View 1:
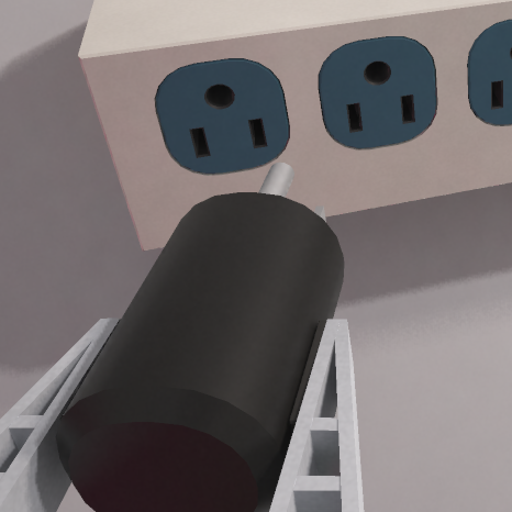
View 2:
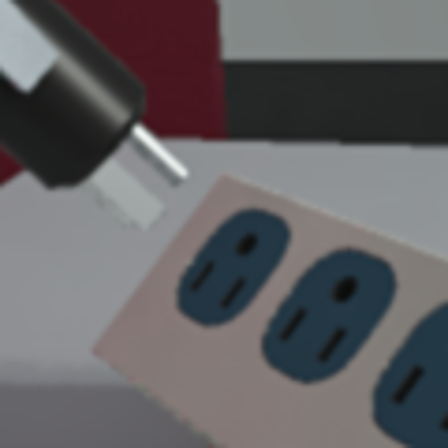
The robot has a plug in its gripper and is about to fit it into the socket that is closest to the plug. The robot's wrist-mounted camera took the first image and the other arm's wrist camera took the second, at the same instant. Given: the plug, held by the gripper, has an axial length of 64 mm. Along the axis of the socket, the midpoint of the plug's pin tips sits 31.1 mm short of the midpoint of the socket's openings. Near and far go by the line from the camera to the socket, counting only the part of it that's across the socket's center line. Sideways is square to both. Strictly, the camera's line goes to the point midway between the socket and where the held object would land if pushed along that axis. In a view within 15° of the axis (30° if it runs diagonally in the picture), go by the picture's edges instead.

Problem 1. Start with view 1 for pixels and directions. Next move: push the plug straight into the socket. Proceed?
Not yet. Swing the plug's tail end 18° right and 2° to the far side, pivoting on its tip. Move the plug 11.3 mm left. Then slide it straight in.
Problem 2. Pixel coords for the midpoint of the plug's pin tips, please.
(287, 196)
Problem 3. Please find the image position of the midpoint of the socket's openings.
(224, 119)
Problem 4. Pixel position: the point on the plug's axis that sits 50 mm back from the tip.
(200, 397)
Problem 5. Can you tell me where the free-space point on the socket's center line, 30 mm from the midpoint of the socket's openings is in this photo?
(226, 200)
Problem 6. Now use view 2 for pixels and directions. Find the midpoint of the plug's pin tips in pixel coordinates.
(163, 200)
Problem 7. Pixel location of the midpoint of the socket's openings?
(230, 265)
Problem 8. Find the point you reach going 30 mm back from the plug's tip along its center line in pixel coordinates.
(55, 101)
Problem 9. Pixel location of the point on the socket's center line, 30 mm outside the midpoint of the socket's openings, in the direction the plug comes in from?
(142, 188)
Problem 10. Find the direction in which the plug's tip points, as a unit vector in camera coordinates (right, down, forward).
[0.73, 0.67, 0.13]
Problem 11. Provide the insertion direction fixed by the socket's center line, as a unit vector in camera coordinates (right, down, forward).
[0.69, 0.58, 0.43]
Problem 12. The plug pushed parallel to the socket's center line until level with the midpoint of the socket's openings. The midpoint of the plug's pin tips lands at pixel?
(257, 283)
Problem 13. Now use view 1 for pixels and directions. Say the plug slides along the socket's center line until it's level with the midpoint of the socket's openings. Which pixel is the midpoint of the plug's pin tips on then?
(276, 114)
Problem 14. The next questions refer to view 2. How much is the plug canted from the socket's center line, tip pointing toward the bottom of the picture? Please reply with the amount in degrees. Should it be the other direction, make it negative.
1
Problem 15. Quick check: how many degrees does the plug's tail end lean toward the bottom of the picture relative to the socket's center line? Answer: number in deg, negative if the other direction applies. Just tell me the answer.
-1
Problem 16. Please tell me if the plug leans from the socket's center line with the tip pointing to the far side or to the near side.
Near side
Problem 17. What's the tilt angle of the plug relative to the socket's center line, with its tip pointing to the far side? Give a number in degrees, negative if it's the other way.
-18
